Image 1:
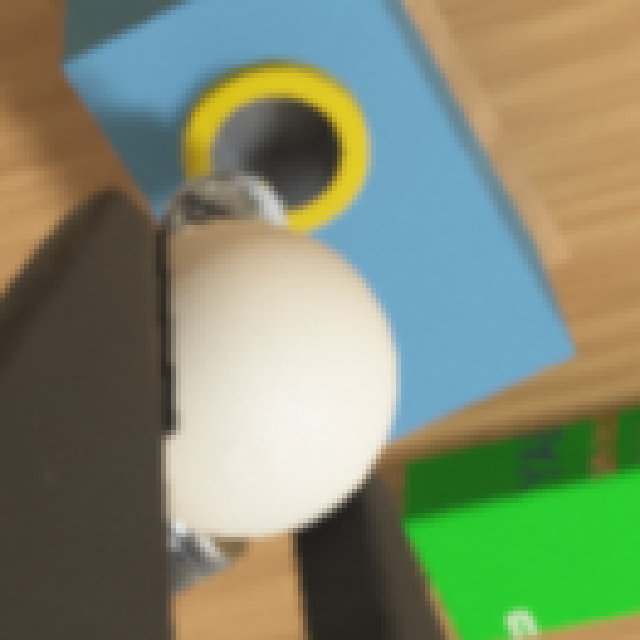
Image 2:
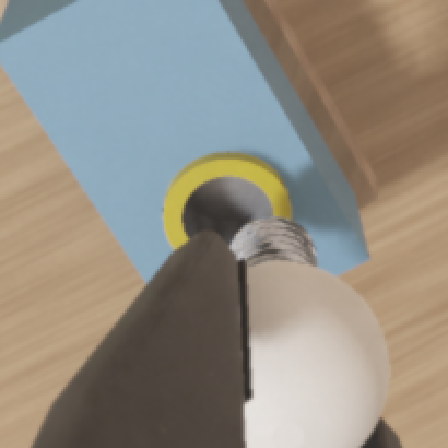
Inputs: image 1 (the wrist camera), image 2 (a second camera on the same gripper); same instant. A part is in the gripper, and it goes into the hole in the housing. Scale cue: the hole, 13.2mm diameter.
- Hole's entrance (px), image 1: (276, 155)
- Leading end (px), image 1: (223, 225)
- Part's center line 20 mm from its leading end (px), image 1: (235, 333)
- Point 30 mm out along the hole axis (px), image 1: (299, 317)
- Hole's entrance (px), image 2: (227, 217)
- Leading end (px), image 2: (272, 252)
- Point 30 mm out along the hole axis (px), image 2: (233, 327)
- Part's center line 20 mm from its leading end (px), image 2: (279, 336)
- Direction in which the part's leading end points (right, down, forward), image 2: [-0.06, -0.41, 0.91]
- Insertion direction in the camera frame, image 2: [-0.06, -0.37, 0.93]
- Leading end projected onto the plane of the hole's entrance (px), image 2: (267, 211)
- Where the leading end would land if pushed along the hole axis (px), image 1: (218, 163)
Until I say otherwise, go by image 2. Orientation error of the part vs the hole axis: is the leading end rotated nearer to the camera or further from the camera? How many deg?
2° nearer
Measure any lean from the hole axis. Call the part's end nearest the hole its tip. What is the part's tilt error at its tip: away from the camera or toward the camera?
The tip is off by 2° toward the camera.
